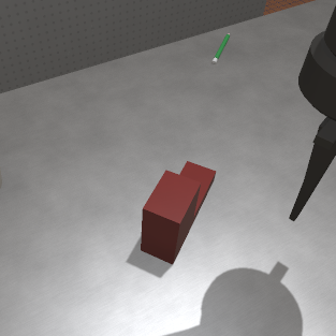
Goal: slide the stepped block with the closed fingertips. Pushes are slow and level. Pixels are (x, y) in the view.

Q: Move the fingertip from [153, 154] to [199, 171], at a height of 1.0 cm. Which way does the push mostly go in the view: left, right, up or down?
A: right

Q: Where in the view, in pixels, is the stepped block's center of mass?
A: [174, 210]

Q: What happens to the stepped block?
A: It slides, and turns clockwise by about 10° (seen from above).
